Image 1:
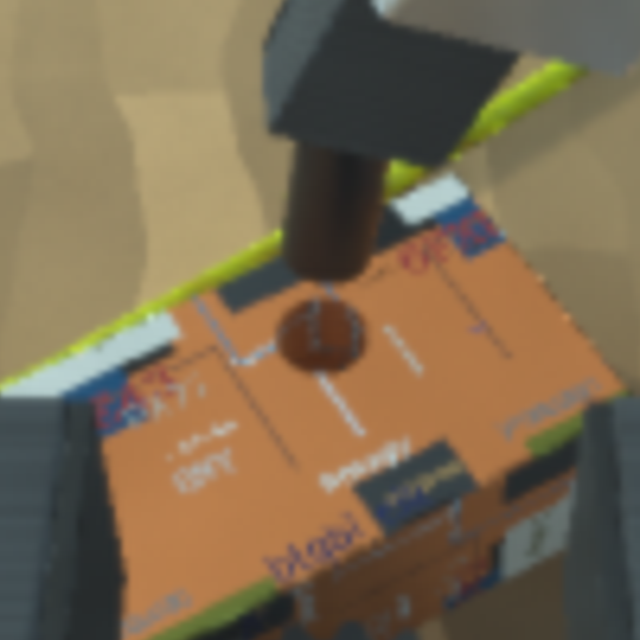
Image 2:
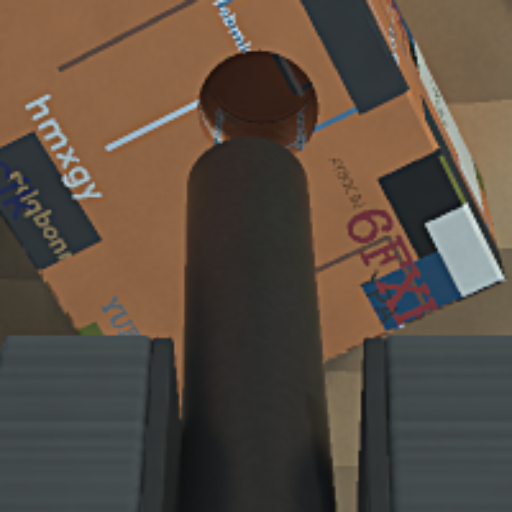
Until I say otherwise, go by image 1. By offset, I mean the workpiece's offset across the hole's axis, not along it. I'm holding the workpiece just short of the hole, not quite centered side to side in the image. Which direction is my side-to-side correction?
Leftward.

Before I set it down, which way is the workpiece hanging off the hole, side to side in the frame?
Right

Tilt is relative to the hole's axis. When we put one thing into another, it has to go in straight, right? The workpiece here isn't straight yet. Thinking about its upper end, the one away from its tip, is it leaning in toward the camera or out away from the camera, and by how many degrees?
Out away from the camera, 2.6 degrees.

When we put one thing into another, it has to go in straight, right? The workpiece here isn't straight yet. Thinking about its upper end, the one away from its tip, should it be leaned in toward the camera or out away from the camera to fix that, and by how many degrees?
In toward the camera, 2.6 degrees.

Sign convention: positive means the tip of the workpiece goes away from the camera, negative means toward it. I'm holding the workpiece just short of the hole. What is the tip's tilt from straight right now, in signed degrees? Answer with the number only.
-2.6

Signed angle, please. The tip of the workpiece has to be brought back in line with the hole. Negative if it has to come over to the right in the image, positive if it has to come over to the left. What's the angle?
-8.6°
